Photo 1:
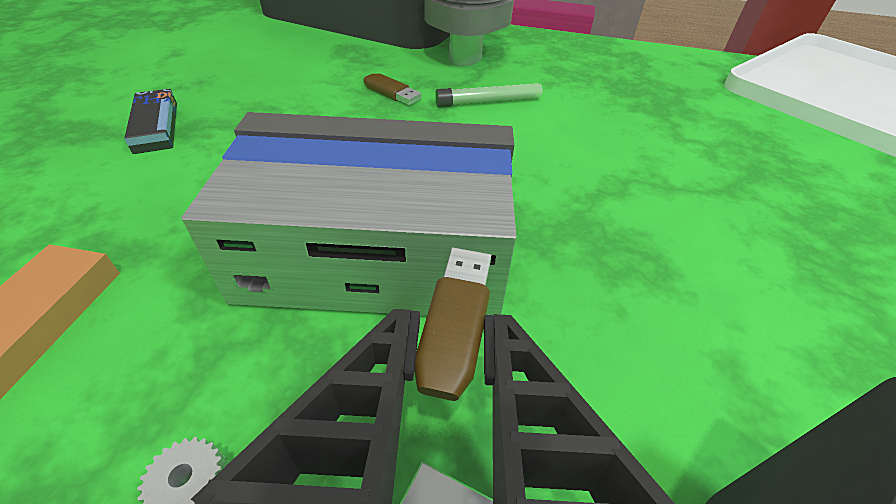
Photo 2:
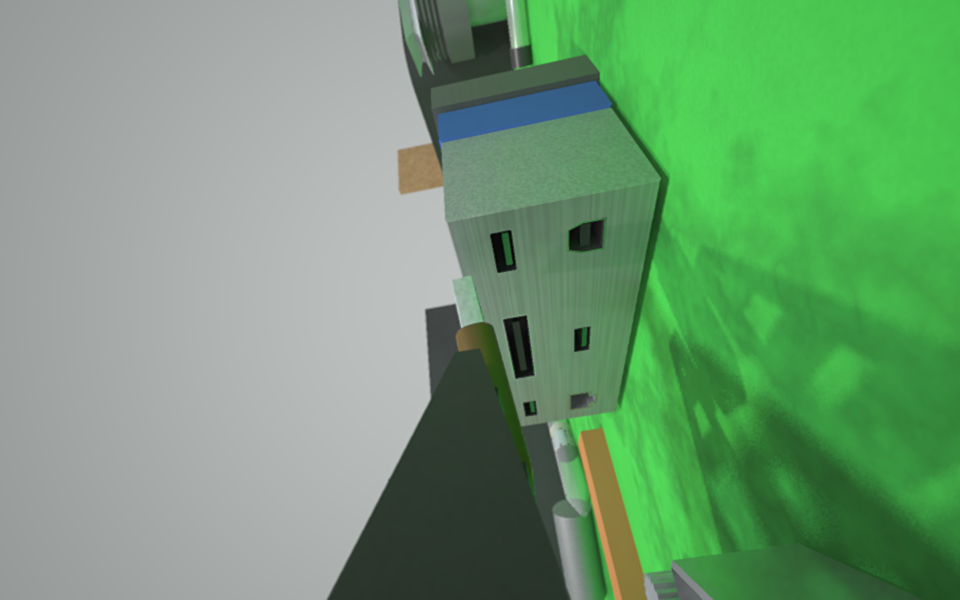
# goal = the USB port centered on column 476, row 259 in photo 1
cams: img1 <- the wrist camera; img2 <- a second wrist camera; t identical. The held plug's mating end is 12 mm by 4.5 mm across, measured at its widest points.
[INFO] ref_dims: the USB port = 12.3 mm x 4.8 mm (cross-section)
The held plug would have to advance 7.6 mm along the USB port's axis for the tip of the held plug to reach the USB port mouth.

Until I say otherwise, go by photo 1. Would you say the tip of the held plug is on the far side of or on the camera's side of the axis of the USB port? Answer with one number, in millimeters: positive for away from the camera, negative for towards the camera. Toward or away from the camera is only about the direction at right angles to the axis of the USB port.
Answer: -10
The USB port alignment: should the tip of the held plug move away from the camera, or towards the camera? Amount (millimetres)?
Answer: Away, 10 mm
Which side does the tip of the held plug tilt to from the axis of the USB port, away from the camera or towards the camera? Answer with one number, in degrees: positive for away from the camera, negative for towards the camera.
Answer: -5.4
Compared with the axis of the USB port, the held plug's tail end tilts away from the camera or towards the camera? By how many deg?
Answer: Away, 5.4°
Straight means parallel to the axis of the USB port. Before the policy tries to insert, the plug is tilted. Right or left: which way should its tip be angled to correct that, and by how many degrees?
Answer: Left, 10.0 degrees
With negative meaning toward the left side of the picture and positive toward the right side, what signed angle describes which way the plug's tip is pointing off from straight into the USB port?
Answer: +10.0°
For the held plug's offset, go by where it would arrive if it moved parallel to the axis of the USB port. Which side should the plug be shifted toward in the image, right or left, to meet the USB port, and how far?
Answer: Right, 2 mm
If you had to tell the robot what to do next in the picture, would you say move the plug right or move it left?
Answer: I'd say move it right.
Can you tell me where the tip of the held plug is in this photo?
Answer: x=471, y=255
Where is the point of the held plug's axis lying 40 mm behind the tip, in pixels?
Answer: x=441, y=378
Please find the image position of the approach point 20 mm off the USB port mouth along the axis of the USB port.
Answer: x=476, y=307
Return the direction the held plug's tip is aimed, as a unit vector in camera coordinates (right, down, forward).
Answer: [0.22, -0.76, 0.61]
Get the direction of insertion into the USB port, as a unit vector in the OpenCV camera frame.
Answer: [0.05, -0.71, 0.70]
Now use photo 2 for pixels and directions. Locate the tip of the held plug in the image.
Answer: x=466, y=292
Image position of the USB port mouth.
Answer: x=503, y=252
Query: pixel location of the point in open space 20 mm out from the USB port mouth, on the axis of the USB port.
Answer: x=517, y=322
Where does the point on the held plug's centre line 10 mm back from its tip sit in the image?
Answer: x=475, y=331
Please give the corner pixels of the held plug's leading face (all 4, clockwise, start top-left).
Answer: x=450, y=279, x=471, y=274, x=480, y=303, x=461, y=308
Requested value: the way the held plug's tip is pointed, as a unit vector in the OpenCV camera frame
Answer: [-0.22, -0.82, 0.53]
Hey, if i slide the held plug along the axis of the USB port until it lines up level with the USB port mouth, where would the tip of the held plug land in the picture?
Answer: x=464, y=268
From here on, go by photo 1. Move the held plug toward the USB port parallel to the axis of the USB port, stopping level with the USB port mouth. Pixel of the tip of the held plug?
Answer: x=471, y=237
